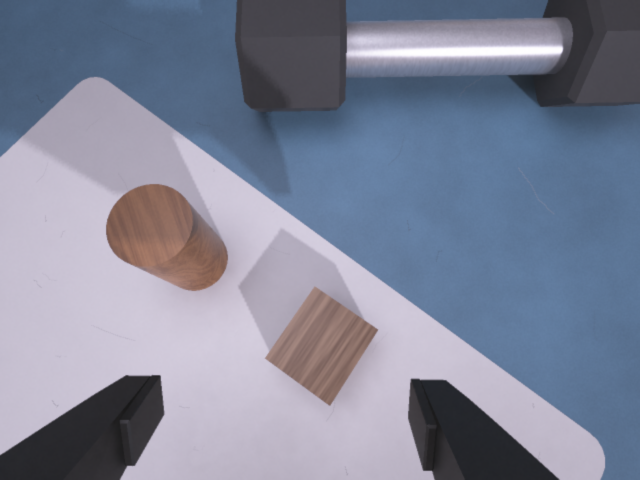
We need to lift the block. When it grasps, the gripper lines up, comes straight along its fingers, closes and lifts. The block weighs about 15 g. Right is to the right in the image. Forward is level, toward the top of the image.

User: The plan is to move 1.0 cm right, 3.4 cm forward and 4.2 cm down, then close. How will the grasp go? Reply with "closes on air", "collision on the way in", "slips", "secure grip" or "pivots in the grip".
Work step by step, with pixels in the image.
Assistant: Open fingertips: [239, 291] and [408, 293]
Their height above the table: 3.1 cm
Way in: clear.
Between the pads: nothing. They close 0.3 cm short of it.
Answer: closes on air

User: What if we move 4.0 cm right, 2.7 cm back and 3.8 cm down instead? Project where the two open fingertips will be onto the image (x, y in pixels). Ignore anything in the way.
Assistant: [317, 469] and [512, 472]

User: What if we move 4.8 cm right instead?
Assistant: [343, 394] and [590, 398]

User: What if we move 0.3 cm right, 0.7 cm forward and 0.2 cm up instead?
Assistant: [176, 365] and [421, 369]
